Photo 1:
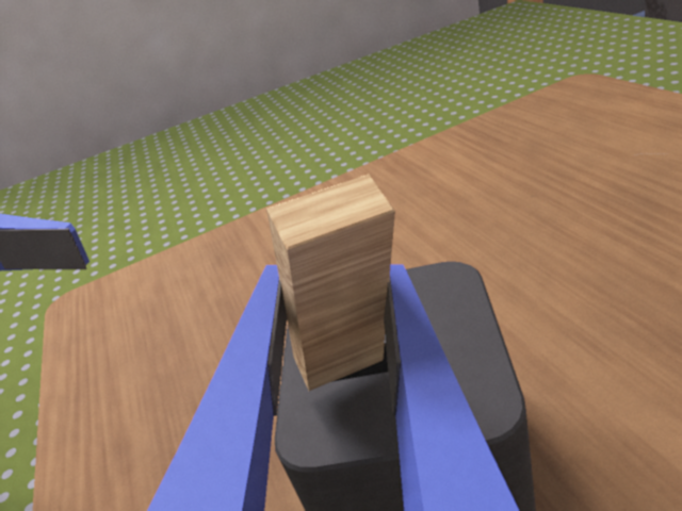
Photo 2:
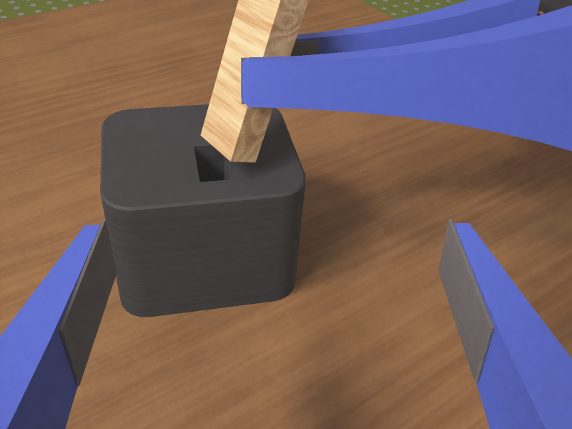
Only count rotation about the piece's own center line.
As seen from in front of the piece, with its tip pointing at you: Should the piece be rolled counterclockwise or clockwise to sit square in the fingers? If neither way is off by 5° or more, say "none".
counterclockwise

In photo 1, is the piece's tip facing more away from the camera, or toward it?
away

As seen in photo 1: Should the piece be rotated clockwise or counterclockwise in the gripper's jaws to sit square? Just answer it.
clockwise

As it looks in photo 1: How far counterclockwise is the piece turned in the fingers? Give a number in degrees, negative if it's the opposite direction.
24
